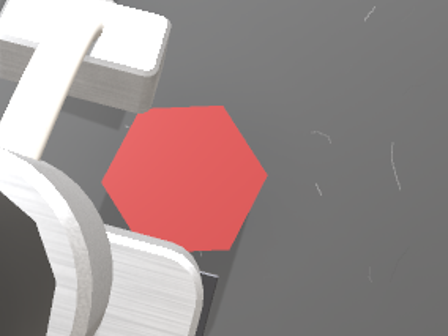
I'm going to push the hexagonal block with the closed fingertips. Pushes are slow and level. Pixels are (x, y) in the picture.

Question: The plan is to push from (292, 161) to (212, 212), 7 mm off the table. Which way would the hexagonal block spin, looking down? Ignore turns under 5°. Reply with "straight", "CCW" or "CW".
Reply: CW
